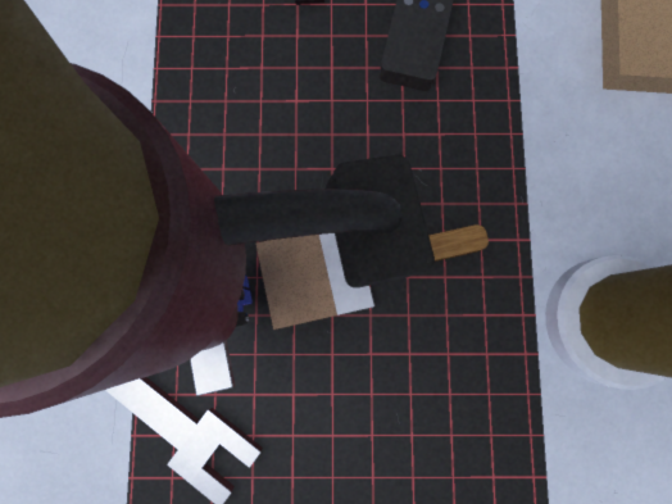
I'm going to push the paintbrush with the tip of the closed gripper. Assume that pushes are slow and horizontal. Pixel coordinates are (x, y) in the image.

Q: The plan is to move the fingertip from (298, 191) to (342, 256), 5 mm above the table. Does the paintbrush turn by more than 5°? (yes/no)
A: no
